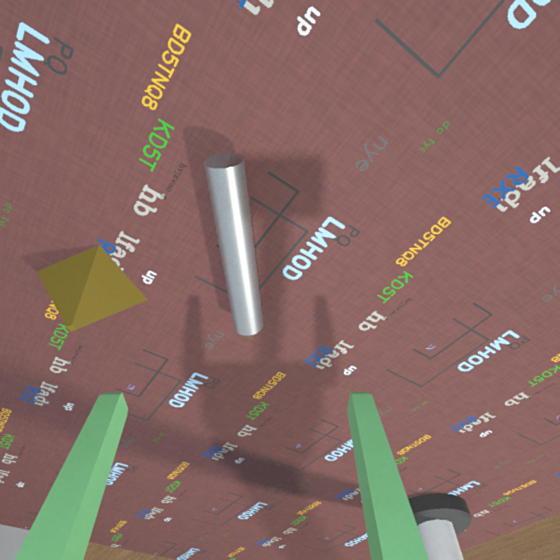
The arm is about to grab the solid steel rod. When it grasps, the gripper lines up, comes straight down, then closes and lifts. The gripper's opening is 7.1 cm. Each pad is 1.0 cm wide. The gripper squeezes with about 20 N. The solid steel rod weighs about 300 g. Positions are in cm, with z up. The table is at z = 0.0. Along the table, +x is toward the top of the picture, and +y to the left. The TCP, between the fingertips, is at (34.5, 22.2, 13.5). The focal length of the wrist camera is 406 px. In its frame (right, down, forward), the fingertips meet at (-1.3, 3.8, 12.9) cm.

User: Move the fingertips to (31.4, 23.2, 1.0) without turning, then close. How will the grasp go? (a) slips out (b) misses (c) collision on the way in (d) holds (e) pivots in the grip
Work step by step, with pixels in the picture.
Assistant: Open fingertips: (179, 253) and (296, 254)
Their height above the table: 1.0 cm
Way in: clear.
The fingers overlap it by 1.1 cm from their tips.
Width at the pads: 2.0 cm
Once gripped, the pads press on it about 5° from head-on.
Weight: about 300 g
Center of mass: (238, 255), 0.1 cm horizontally from the middle of where it's gripped
The pads can hold that.
Answer: d

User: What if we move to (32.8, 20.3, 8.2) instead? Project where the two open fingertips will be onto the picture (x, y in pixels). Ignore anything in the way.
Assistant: (210, 320) and (369, 320)

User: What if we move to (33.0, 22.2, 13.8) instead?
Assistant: (133, 434) and (345, 433)

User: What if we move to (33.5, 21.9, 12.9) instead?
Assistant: (144, 401) and (351, 400)

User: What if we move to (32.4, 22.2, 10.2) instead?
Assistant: (159, 362) and (331, 362)
